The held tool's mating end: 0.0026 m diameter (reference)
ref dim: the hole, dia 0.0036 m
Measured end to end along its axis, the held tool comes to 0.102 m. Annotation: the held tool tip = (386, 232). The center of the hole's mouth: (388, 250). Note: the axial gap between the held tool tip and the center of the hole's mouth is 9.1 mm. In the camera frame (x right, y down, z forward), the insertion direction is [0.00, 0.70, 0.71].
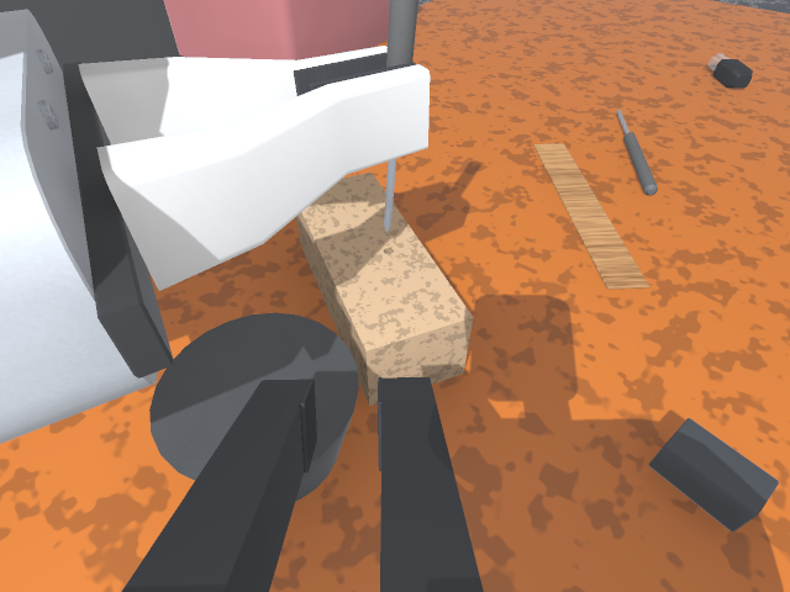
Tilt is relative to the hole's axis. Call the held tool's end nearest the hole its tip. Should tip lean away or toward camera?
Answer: toward
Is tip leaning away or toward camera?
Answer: away
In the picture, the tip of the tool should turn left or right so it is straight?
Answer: right
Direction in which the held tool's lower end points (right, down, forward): [-0.07, 0.62, 0.78]
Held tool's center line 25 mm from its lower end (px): (391, 176)
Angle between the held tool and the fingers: 91°
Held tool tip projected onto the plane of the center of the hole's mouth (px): (387, 251)
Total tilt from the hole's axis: 7°
